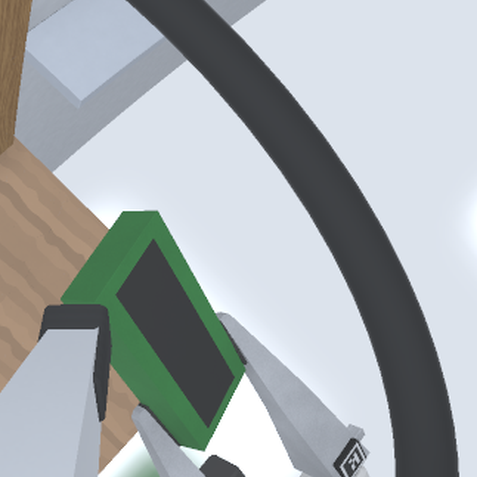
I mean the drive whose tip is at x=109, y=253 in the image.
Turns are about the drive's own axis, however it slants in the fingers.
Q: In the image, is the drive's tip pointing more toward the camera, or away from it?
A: toward
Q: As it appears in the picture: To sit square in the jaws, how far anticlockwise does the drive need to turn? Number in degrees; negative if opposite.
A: -13
